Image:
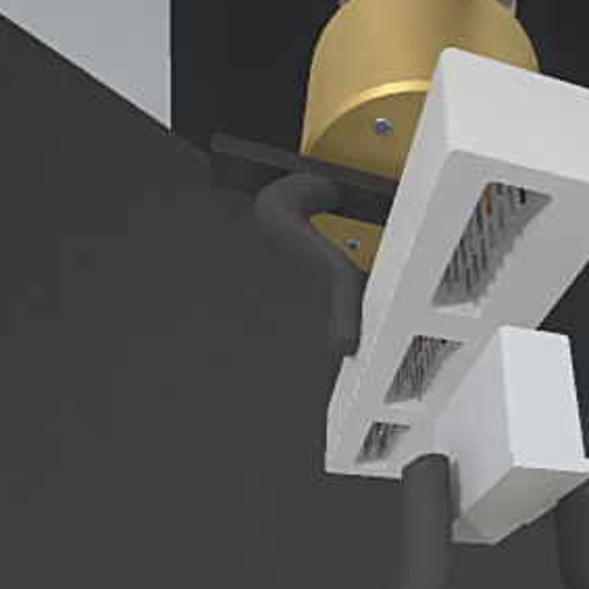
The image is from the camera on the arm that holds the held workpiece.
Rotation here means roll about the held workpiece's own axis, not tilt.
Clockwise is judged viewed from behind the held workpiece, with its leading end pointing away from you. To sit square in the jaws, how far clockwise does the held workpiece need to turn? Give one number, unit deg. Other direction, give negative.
-19.8
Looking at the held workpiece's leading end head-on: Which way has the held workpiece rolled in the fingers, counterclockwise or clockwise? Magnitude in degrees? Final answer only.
counterclockwise, 19.8 deg
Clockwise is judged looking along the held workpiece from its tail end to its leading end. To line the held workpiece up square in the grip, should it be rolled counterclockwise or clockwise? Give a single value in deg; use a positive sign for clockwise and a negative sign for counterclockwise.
-19.8
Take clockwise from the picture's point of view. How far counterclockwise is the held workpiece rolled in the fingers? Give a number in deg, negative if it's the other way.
-19.8
